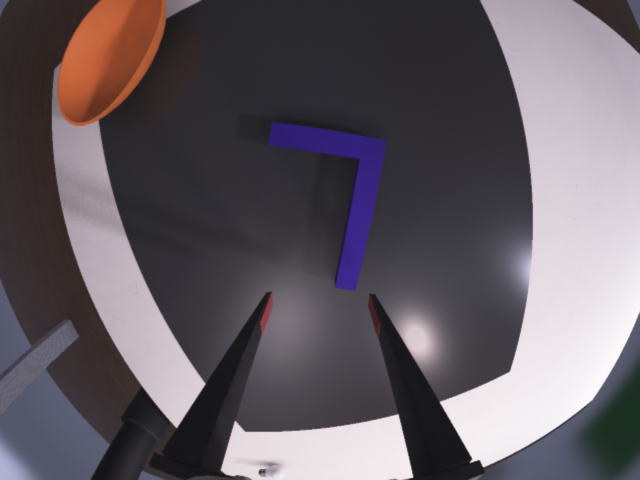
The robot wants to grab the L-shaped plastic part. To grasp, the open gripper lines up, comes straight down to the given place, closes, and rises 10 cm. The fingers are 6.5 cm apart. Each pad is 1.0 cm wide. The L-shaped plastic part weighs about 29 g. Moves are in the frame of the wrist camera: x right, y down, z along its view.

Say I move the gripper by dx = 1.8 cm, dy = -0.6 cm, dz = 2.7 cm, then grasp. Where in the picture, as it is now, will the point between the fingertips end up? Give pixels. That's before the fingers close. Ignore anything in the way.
(344, 283)

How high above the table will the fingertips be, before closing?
0.3 cm

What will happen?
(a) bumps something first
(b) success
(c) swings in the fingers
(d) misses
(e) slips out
b
